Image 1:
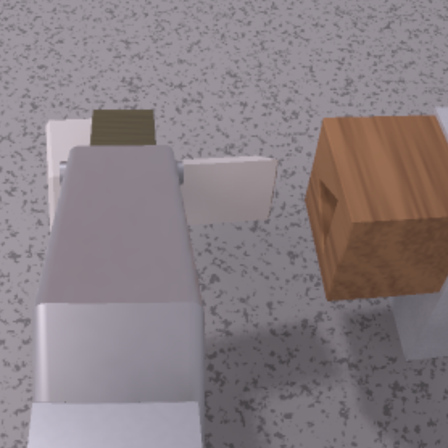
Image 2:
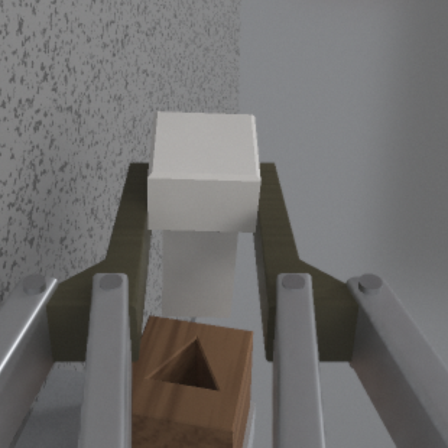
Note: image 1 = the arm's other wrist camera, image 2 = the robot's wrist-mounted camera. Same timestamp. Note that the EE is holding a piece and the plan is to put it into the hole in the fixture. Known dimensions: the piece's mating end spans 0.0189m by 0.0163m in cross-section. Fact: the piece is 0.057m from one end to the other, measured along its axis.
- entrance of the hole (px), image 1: (325, 209)
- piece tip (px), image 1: (268, 178)
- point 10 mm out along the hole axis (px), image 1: (287, 211)
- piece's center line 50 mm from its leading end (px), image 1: (77, 188)
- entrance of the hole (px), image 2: (187, 367)
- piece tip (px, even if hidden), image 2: (196, 302)
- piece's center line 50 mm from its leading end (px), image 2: (203, 165)
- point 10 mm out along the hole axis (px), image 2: (187, 340)
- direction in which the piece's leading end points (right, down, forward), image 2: [-0.04, 0.82, 0.57]
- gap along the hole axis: 13.1 mm
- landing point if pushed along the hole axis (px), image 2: (196, 336)
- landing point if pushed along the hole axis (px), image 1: (317, 176)

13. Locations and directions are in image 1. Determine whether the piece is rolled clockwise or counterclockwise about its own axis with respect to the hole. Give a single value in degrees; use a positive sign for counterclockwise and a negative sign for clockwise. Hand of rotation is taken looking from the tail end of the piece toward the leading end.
+12

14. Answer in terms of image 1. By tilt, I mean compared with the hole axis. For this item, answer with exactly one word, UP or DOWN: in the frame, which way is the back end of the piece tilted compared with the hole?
DOWN

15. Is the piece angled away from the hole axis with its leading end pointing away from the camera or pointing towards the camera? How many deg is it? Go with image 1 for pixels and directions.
away, 7°

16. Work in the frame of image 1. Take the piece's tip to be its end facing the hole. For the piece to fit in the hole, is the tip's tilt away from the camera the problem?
Yes

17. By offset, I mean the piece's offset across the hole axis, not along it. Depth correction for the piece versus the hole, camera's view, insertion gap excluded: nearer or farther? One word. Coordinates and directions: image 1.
nearer

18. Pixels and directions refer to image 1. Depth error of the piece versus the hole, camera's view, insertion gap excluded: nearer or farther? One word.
farther

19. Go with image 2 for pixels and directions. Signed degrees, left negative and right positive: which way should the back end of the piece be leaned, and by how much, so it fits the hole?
-2°

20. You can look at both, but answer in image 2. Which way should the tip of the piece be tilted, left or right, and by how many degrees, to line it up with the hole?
Right, 2 degrees

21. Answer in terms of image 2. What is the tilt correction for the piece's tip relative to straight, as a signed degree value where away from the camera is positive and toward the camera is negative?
-7°

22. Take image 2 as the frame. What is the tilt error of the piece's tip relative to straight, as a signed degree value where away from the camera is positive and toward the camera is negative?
+7°
